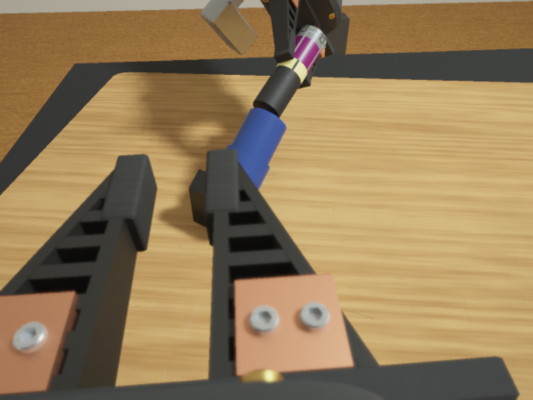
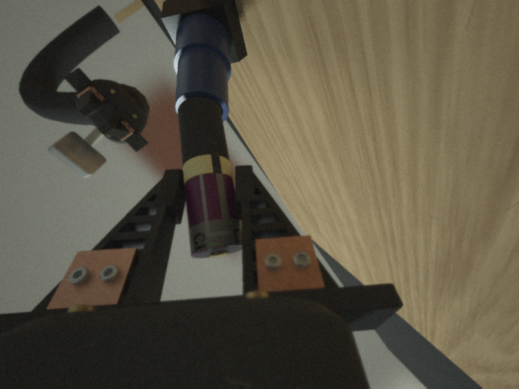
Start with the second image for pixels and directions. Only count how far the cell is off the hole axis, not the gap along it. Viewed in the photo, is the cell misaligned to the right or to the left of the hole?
Left
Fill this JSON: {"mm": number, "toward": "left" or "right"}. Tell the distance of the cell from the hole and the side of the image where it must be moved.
{"mm": 1.4, "toward": "right"}
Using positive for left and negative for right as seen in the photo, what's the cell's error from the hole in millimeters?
+1.4 mm
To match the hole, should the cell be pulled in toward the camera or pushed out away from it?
Pushed out
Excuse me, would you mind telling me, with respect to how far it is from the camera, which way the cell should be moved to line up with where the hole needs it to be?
Farther from the camera
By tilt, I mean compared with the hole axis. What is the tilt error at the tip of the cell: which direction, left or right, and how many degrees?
Left, 7°
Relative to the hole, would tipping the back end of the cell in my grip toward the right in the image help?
No
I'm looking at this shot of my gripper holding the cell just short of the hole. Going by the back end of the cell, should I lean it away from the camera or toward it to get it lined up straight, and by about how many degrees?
Away from the camera, 2°
